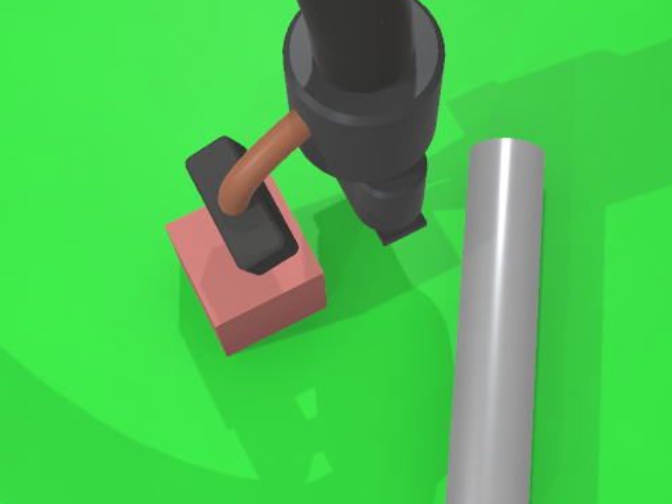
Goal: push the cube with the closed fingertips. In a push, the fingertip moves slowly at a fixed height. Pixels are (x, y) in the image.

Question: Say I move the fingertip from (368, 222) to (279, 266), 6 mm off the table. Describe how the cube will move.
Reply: It slides along with almost no turn.
